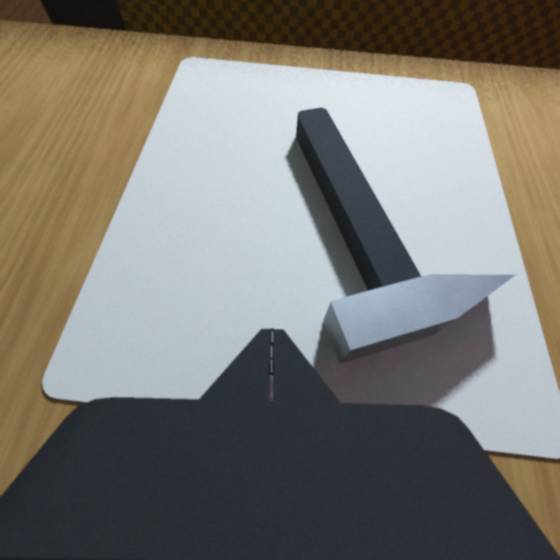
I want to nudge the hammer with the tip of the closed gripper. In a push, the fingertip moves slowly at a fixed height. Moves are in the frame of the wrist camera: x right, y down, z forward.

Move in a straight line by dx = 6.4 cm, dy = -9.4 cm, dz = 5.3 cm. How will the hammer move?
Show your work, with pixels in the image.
The push goes from [272, 333] to [366, 186].
In the image, it goes mostly up.
The center of mass is at [399, 300].
The push's line passes left of the center of mass.
Pushing up, left of the center of mass, turns it clockwise.
Answer: It slides, and turns clockwise by about 35° (seen from above).

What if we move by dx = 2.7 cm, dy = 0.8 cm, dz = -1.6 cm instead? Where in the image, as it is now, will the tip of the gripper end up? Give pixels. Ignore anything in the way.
[325, 353]
